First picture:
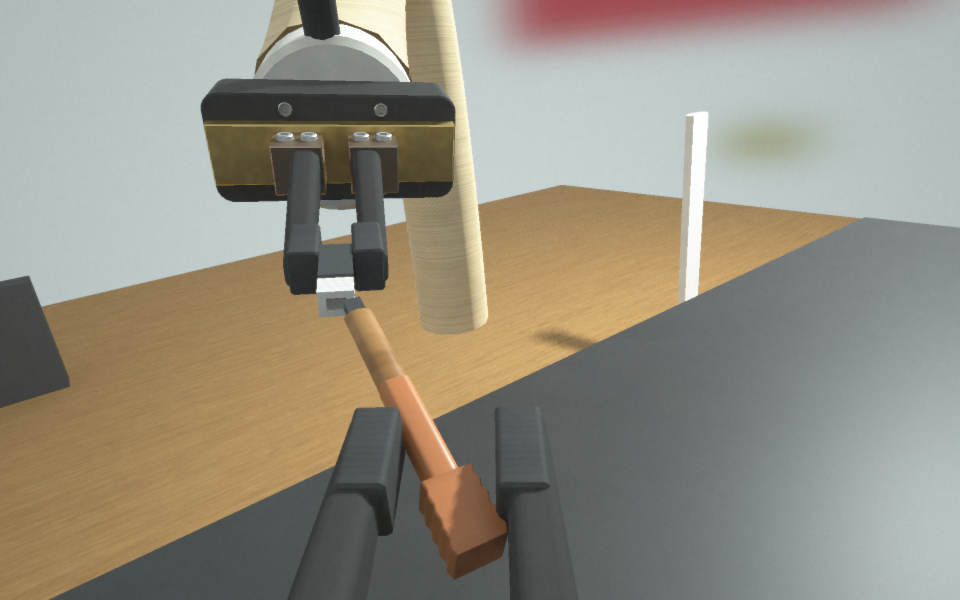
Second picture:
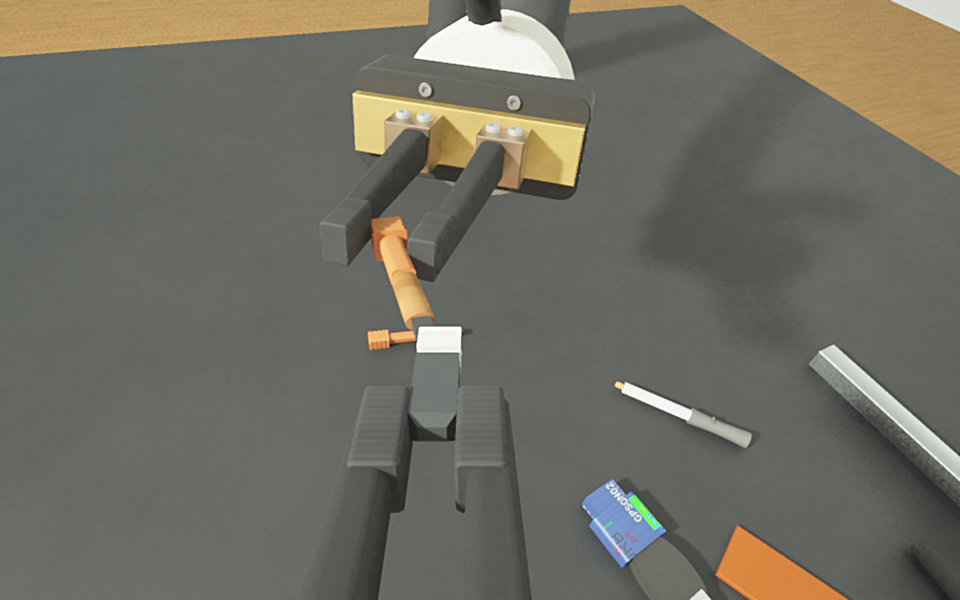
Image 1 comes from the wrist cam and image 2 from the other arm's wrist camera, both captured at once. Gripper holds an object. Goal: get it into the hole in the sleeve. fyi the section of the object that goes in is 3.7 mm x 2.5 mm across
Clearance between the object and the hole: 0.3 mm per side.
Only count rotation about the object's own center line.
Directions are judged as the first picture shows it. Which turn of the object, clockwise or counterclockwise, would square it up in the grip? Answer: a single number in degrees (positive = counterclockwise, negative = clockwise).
8
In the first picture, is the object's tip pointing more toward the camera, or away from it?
Away
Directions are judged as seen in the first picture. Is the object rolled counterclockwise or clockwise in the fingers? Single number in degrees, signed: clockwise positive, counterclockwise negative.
8
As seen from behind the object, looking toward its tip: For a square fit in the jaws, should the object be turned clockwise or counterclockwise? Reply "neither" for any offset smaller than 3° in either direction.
Counterclockwise
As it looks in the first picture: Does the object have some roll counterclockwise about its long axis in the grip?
No
